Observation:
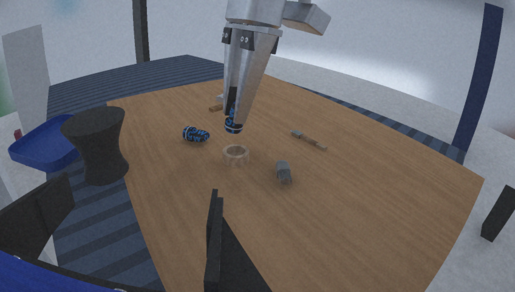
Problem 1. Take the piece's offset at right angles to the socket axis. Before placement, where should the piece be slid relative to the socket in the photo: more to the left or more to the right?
It should be slid more to the right.
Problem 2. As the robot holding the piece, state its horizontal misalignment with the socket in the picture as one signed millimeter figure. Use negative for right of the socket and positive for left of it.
+3.0 mm
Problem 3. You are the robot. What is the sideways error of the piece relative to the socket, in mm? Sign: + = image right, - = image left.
-3.0 mm
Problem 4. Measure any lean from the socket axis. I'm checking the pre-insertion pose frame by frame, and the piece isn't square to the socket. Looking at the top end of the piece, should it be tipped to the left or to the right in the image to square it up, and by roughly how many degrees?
To the left, about 9°
